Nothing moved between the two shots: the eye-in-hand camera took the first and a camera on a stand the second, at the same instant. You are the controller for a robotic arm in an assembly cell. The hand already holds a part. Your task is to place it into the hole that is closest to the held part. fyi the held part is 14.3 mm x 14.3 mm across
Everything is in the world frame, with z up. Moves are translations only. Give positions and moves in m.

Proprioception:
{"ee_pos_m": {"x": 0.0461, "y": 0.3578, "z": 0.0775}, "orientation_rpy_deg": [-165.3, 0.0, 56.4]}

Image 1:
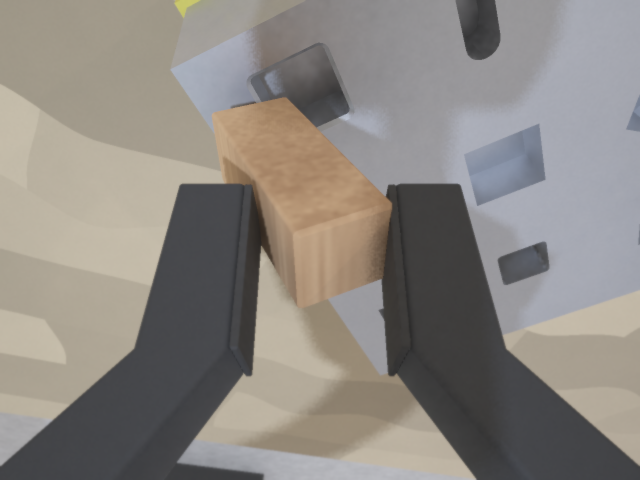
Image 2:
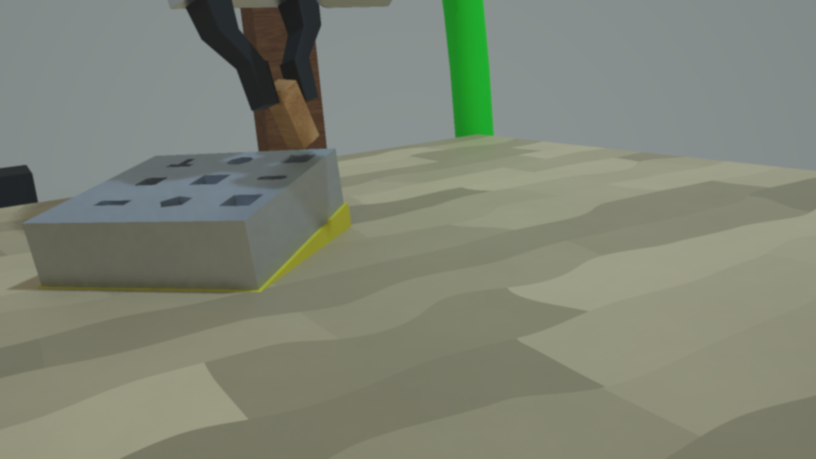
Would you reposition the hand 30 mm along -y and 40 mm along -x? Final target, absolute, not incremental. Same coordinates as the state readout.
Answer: {"x": 0.0061, "y": 0.3278, "z": 0.0775}
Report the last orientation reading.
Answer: [-165.3, 0.0, 56.4]
